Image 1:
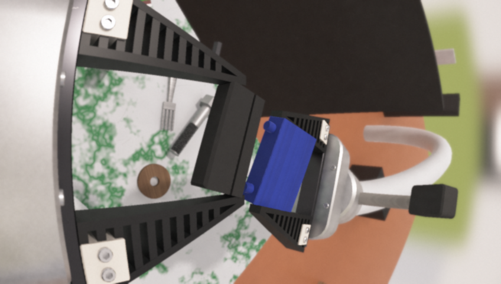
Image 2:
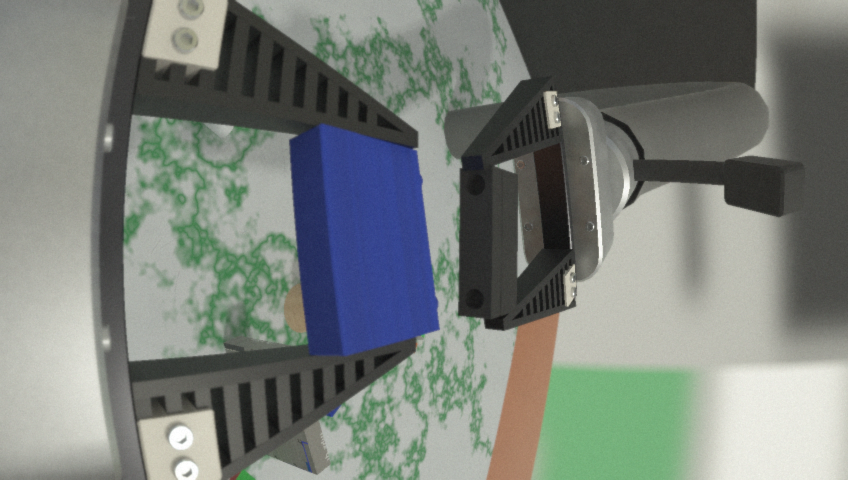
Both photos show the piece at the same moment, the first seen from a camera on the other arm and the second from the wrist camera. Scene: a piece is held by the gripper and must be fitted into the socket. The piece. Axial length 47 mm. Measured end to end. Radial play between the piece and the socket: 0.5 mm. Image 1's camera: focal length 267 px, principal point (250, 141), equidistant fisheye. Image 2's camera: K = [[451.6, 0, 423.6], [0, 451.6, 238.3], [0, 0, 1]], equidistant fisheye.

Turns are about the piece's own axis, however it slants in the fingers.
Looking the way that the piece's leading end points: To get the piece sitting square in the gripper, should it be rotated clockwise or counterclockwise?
Clockwise
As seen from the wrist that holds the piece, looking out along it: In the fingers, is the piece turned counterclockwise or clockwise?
Counterclockwise
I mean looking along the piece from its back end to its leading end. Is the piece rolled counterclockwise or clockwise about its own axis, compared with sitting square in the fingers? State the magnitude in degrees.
Counterclockwise, 9 degrees
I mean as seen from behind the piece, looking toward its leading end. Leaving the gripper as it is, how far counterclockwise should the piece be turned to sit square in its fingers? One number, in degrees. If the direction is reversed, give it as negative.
-9
